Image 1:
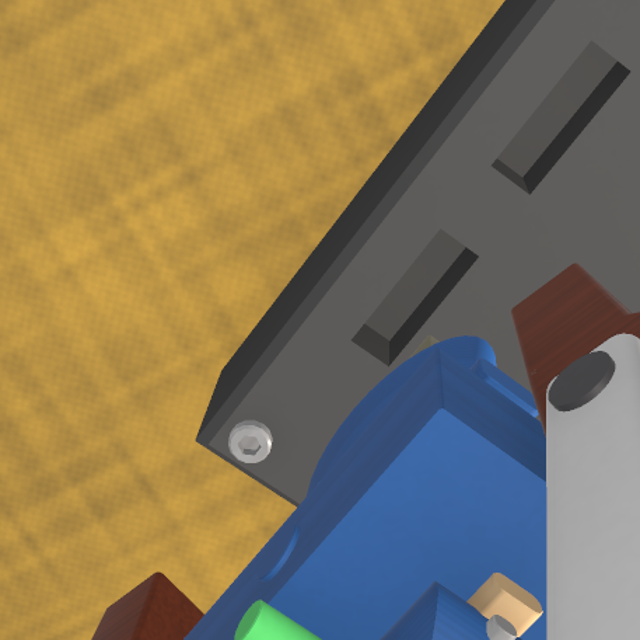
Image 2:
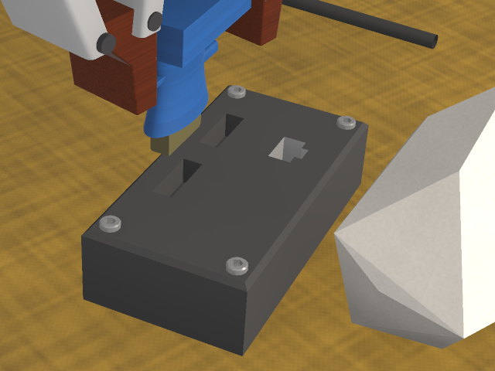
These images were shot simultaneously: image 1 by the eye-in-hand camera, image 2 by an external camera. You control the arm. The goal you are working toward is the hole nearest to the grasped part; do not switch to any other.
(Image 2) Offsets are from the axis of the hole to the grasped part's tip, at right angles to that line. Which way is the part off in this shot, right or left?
It's off to the left.
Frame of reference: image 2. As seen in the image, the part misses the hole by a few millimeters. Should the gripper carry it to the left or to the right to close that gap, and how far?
To the right, 0.8 mm
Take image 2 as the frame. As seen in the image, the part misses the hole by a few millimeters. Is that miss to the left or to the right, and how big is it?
To the left, 0.8 mm
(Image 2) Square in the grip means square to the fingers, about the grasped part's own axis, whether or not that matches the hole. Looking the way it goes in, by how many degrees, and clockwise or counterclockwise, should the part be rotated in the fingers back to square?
It should be rotated 13° clockwise back to square.
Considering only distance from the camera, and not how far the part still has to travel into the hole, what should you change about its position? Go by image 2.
Move it farther from the camera
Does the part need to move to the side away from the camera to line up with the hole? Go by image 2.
Yes
